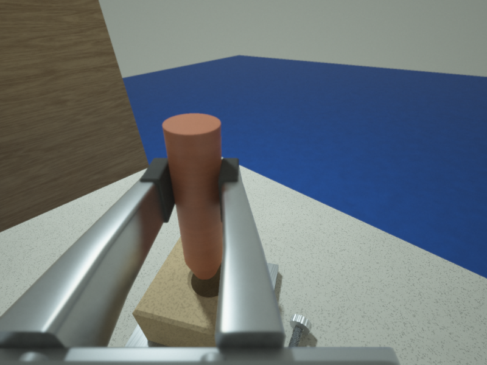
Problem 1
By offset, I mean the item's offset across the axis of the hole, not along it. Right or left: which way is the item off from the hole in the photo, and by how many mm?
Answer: Left, 2.6 mm

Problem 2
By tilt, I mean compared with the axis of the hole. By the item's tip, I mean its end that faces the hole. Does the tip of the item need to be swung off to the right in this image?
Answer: Yes.

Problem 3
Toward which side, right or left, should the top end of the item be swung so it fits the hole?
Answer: left

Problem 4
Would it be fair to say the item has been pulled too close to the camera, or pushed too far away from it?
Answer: pushed
